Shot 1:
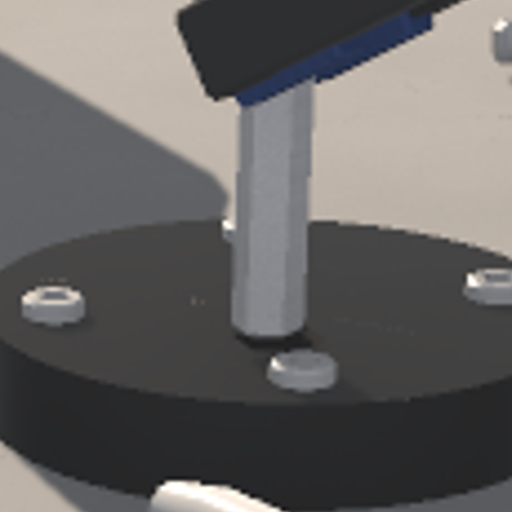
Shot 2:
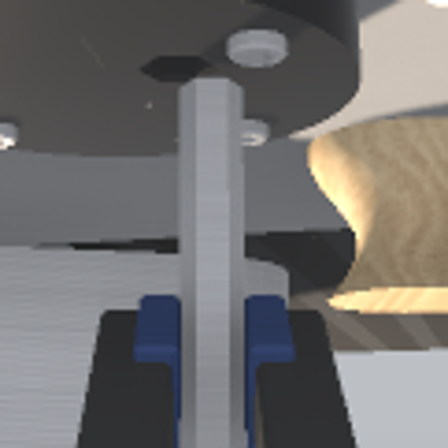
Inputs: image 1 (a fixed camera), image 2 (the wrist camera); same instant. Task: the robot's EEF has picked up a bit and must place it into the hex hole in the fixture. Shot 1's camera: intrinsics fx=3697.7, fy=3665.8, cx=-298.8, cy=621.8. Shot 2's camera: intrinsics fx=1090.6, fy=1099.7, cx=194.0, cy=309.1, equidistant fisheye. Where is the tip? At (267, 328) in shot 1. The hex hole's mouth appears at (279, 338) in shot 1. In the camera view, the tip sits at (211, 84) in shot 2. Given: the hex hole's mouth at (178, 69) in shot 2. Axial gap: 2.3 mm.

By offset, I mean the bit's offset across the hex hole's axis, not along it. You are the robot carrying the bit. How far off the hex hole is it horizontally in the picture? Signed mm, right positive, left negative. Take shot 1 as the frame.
-1.4 mm

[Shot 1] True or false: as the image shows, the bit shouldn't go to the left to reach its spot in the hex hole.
True

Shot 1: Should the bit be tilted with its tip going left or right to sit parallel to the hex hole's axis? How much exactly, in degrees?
0 degrees

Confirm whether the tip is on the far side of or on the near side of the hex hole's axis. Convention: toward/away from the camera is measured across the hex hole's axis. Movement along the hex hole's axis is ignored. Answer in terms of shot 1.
Near side

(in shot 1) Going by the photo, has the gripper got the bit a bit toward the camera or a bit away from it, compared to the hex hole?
A bit toward the camera, 3.9 mm.

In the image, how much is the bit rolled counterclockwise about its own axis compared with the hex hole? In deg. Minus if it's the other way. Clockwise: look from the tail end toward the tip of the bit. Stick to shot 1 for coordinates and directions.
0
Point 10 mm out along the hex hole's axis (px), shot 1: (283, 248)
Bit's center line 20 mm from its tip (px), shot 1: (274, 145)
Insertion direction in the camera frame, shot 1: [0.02, 0.92, 0.40]
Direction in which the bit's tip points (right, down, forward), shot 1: [0.02, 0.92, 0.40]
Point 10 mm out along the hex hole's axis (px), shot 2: (178, 148)
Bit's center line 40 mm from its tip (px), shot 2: (212, 420)
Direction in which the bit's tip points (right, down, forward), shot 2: [0.00, -0.99, 0.14]
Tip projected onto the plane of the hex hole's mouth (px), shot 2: (211, 66)
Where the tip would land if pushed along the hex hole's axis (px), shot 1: (266, 349)
